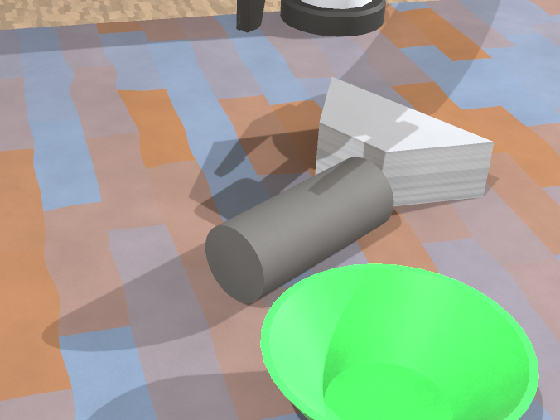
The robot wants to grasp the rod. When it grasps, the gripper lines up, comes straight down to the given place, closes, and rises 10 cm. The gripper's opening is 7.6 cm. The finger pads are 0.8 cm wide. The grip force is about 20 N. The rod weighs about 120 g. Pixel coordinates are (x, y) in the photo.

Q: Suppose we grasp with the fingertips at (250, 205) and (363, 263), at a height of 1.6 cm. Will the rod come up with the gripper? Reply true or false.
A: true
